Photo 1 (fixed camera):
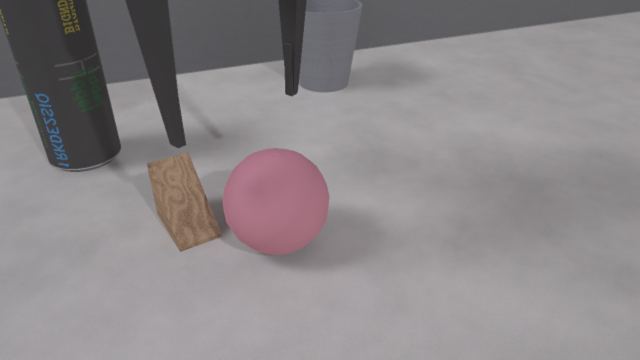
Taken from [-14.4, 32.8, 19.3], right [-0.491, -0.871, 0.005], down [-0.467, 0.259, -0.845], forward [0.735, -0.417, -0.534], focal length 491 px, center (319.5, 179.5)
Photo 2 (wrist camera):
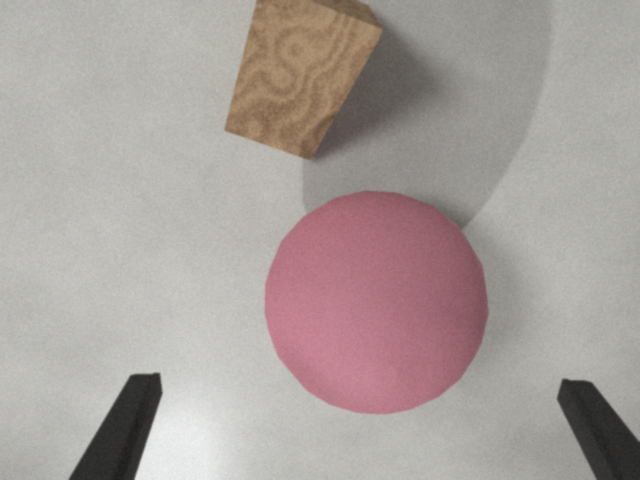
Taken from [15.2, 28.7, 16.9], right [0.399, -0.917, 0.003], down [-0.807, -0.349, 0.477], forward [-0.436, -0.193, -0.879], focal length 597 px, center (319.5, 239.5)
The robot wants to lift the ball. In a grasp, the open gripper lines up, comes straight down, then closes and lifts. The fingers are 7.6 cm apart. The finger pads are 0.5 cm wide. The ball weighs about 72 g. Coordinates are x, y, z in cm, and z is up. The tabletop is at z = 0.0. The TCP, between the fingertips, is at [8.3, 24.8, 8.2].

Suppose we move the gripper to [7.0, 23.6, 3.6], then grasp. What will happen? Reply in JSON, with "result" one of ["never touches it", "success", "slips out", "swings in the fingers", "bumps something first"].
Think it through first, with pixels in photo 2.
Open fingertips: [226, 312] and [506, 317]
Their height above the table: 3.6 cm
Way in: clear.
The fingers overlap it by 2.5 cm from their tips.
Width at the pads: 5.8 cm
Once gripped, the pads press on it about 10° from head-on.
Weight: about 72 g
Center of mass: [374, 300], 0.1 cm horizontally from the middle of where it's gripped
The pads can hold that.
Answer: {"result": "success"}

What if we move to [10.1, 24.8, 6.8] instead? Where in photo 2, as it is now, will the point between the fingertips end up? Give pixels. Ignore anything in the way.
[395, 273]

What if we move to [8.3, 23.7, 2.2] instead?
[383, 251]

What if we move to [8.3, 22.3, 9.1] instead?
[482, 460]
